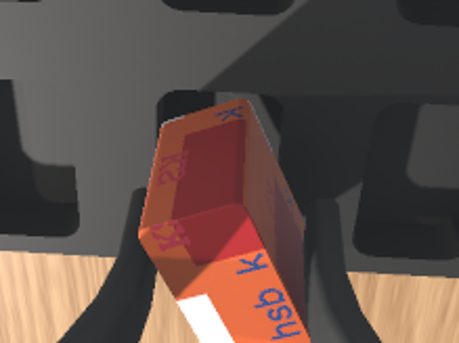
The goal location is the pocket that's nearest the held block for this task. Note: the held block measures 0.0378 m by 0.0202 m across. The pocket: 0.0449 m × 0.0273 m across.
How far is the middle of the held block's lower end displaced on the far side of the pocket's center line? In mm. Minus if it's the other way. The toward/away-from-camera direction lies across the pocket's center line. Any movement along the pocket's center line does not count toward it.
-1
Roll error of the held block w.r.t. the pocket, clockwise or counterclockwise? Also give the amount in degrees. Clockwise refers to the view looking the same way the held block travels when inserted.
Counterclockwise, 24°
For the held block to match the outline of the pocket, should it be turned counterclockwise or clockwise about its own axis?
Clockwise
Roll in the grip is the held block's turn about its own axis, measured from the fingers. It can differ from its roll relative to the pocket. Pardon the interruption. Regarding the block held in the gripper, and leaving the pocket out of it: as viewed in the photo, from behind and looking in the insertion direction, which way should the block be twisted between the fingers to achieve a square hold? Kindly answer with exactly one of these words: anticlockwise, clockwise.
clockwise
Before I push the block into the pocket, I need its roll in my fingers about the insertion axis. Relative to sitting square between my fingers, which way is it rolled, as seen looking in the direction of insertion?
Counterclockwise
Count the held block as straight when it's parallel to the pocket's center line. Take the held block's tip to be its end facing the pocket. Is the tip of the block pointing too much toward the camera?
No
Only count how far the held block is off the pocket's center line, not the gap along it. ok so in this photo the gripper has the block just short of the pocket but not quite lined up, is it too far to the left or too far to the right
too far to the right
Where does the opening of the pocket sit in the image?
(218, 175)
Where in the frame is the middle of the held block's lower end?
(235, 176)
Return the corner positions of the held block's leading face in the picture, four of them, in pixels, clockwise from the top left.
(158, 122), (247, 95), (306, 226), (224, 248)
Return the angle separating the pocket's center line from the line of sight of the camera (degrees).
41°
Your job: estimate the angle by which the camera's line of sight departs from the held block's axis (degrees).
39°
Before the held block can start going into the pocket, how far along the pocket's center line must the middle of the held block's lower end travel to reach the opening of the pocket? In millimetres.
2 mm
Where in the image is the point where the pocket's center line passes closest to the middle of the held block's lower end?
(217, 180)
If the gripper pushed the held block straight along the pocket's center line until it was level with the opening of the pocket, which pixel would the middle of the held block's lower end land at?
(235, 171)
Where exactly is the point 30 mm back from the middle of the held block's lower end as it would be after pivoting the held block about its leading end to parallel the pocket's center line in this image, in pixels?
(229, 283)
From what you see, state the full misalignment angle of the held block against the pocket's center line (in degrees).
2°
